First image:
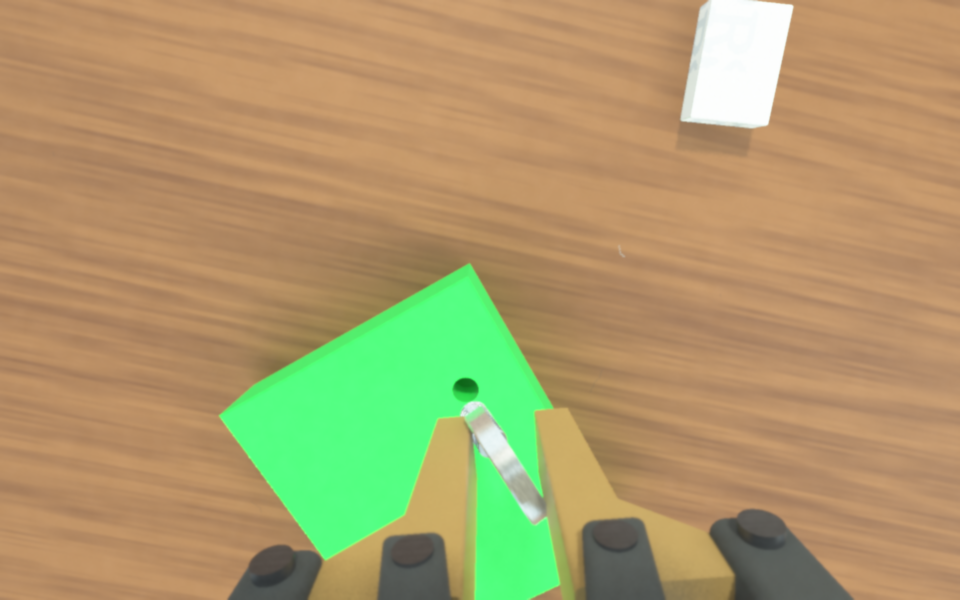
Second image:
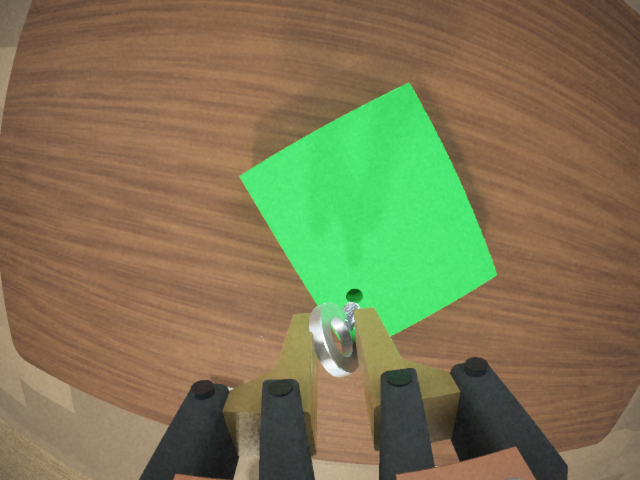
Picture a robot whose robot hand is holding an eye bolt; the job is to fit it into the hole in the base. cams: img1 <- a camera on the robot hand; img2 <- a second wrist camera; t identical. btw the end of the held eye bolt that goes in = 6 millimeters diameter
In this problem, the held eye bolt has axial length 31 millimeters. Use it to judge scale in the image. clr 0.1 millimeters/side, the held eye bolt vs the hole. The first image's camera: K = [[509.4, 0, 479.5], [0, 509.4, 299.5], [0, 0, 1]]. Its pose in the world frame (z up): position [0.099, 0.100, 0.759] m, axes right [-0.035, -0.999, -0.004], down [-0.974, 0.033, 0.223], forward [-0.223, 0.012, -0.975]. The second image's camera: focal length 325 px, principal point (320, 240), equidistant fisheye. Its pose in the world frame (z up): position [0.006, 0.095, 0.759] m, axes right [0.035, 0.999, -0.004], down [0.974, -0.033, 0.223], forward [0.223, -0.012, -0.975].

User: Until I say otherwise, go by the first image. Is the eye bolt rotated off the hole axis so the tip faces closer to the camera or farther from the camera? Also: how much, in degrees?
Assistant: 1° farther

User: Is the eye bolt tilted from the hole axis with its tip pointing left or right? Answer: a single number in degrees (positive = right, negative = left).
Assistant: -17

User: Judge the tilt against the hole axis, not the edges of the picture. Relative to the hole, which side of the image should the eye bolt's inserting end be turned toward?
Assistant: Right

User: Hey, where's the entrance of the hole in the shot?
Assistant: (465, 390)

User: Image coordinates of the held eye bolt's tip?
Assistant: (473, 414)

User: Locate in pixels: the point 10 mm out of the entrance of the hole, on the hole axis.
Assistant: (464, 408)

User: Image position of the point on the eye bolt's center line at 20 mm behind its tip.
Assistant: (505, 463)

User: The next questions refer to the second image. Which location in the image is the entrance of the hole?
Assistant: (354, 296)

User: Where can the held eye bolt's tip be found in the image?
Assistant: (352, 309)

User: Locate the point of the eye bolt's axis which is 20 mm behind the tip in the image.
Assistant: (336, 339)

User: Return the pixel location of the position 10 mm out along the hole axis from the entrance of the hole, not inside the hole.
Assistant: (357, 307)

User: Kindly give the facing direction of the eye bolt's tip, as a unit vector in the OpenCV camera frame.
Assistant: [0.30, -0.21, 0.93]

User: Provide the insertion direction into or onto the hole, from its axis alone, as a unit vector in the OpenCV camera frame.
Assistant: [0.00, -0.22, 0.97]

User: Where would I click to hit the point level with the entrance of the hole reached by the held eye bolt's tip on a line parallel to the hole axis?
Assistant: (349, 295)

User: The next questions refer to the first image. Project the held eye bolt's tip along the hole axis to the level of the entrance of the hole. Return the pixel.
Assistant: (474, 391)

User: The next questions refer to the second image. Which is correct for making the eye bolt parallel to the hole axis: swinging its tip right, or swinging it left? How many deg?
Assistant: 17° left

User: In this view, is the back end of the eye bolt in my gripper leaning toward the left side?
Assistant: Yes
